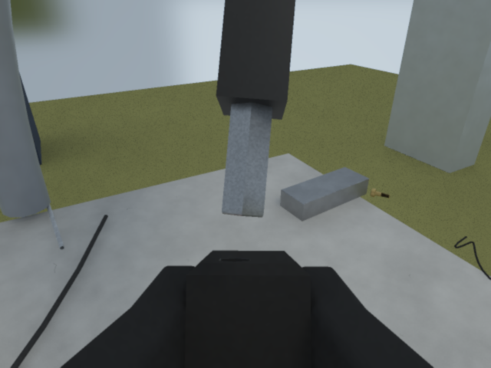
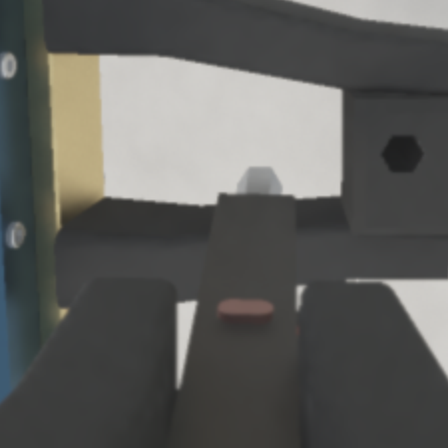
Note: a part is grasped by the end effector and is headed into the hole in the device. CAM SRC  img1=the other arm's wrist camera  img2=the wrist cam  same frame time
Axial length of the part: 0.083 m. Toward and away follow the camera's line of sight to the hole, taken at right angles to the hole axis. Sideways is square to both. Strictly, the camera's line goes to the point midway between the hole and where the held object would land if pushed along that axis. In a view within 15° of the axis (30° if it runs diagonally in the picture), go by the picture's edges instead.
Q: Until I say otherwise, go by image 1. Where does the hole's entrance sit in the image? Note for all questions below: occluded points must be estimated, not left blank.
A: x=235, y=259
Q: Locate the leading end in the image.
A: x=242, y=215
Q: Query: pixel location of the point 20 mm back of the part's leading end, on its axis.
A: x=253, y=90
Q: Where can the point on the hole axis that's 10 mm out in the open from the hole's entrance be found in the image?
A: x=235, y=215
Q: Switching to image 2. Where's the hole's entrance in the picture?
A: x=403, y=154
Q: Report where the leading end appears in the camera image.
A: x=259, y=183
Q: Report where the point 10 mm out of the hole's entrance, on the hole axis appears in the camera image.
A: x=413, y=169
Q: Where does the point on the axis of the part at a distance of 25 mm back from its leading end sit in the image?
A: x=254, y=250
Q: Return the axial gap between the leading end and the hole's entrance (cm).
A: 1.0
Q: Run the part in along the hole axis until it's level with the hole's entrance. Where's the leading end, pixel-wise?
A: x=258, y=167
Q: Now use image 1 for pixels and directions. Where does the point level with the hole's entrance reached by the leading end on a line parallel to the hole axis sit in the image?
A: x=242, y=279
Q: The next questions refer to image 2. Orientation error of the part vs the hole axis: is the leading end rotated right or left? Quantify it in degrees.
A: 4 degrees right
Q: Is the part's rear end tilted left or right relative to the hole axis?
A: left
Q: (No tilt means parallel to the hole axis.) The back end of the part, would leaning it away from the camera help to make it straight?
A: No
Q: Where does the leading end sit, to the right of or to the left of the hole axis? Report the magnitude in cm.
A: 2.5 cm left
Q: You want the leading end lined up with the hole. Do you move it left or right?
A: right
